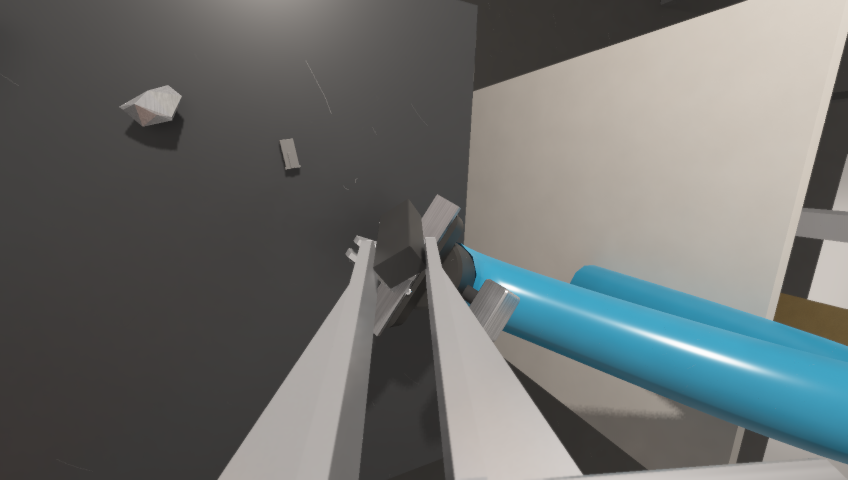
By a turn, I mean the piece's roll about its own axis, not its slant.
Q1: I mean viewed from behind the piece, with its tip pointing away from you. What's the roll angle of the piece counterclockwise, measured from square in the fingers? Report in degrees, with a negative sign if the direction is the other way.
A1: +31.0
